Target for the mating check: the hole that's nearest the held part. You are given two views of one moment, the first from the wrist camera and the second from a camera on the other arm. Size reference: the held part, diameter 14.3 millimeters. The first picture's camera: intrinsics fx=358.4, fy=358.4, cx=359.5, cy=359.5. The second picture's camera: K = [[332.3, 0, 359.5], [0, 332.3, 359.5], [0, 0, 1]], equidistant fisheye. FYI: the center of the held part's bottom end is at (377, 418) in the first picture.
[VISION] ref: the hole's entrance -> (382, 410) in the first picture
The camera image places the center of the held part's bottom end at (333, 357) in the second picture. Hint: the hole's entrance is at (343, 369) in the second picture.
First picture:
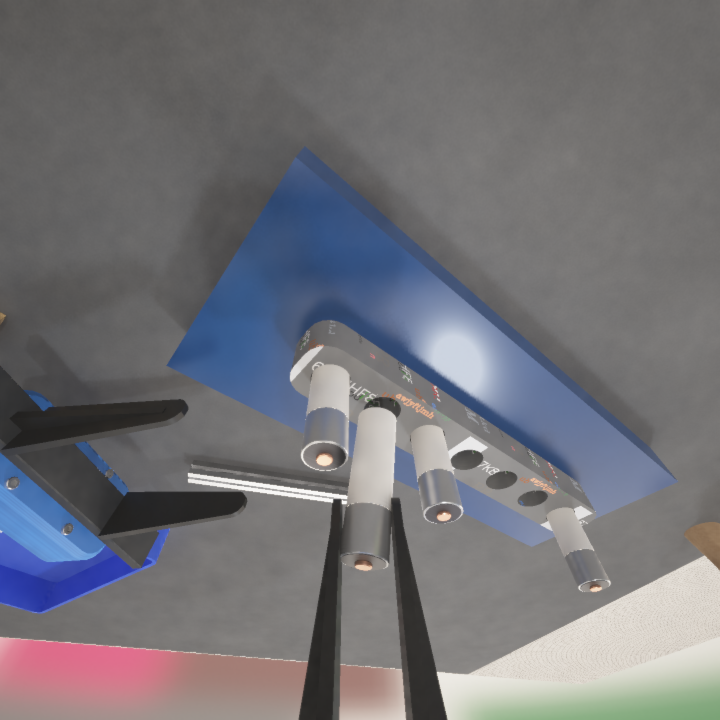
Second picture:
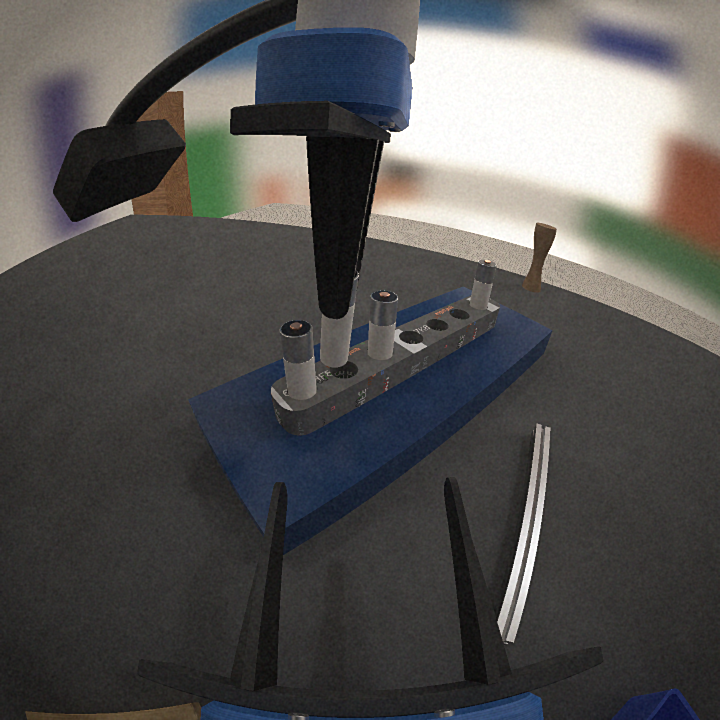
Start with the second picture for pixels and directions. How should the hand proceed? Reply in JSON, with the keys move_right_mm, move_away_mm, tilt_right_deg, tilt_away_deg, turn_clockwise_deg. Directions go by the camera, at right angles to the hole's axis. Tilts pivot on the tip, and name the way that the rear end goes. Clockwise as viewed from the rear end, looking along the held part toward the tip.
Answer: {"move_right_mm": 5.1, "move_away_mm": 1.3, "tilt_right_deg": -4, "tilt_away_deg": 9, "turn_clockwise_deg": 0}
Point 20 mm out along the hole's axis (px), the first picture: (385, 450)
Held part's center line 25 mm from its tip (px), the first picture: (371, 479)
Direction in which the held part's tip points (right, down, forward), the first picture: [0.11, -0.69, 0.72]
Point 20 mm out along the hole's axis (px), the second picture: (343, 337)
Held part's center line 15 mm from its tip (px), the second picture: (335, 335)
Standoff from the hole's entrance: 9 mm
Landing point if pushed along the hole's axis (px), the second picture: (334, 371)
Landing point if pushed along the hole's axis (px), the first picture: (376, 402)

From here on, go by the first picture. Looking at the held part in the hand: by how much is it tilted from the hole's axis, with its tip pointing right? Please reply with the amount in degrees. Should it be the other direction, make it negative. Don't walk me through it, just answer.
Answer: +8

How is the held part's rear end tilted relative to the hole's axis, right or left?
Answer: Left
